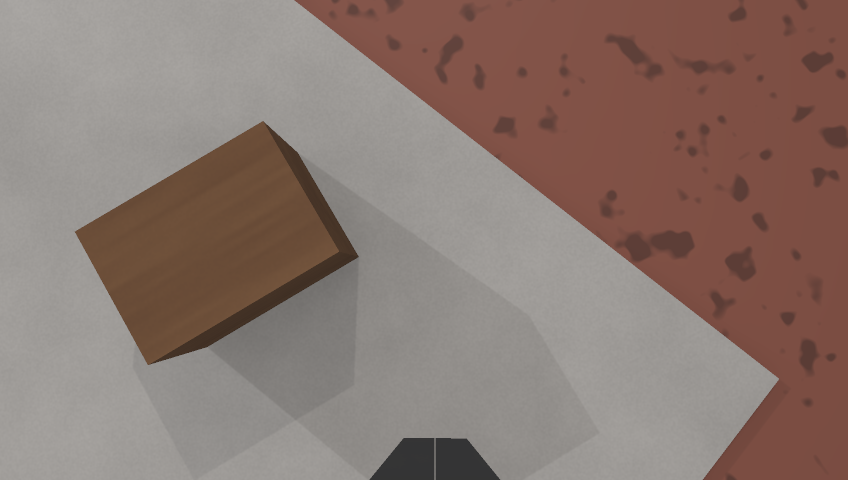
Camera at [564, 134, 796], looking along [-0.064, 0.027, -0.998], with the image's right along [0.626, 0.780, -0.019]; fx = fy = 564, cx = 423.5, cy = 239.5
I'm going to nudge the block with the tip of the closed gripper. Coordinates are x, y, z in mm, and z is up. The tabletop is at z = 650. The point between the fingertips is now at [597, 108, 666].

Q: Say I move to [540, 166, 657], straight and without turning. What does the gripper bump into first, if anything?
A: Nothing

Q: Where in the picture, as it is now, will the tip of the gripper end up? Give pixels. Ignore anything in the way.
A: [471, 122]
